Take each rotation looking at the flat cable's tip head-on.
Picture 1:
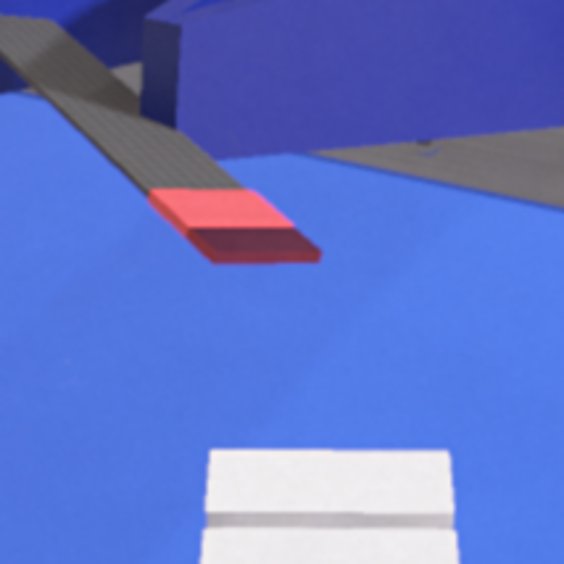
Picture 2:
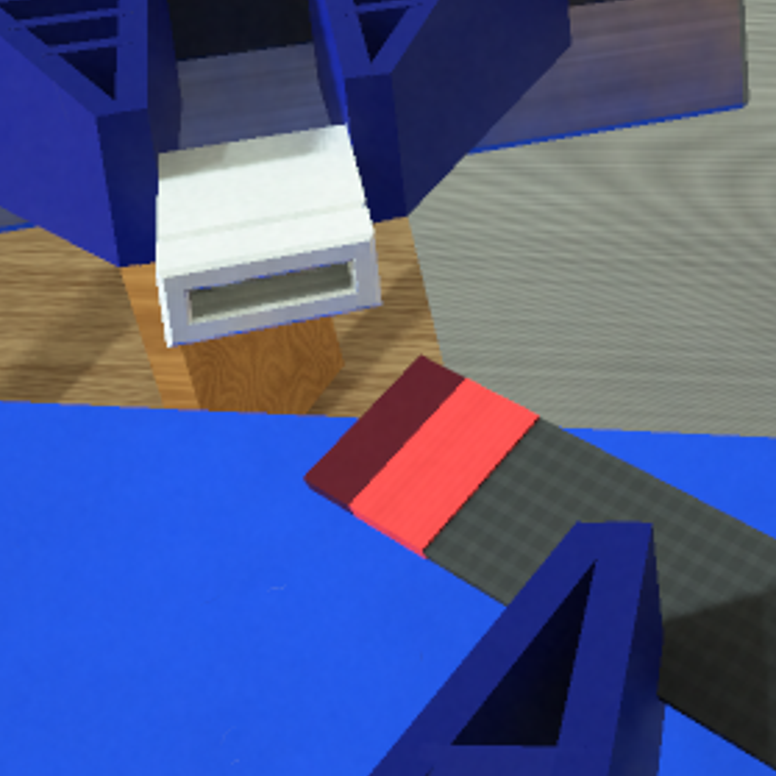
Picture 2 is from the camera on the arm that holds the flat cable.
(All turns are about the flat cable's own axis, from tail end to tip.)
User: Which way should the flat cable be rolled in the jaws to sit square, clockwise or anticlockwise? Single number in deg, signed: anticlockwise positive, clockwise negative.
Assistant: 19
